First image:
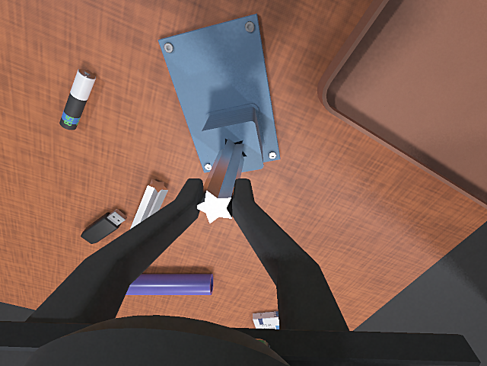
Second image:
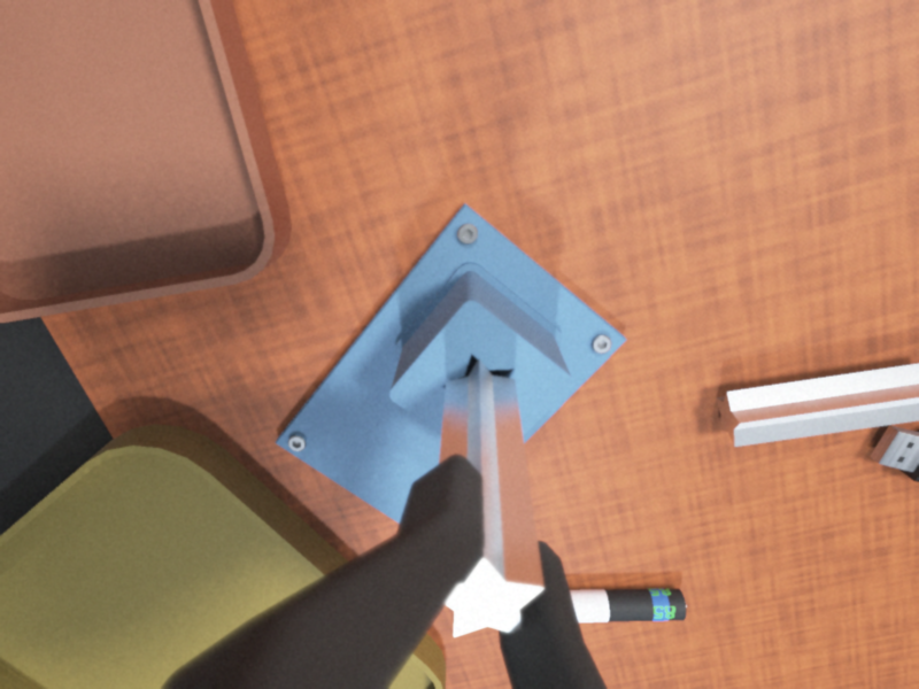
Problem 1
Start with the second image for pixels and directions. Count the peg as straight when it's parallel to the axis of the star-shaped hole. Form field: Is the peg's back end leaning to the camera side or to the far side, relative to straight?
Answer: The back end leans 4° to the far side.

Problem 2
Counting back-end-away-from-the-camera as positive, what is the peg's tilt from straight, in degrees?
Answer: 4 degrees

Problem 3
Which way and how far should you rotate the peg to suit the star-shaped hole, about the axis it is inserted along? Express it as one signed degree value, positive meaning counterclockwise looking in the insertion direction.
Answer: +11°

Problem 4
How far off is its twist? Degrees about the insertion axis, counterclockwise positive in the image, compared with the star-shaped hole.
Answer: -11
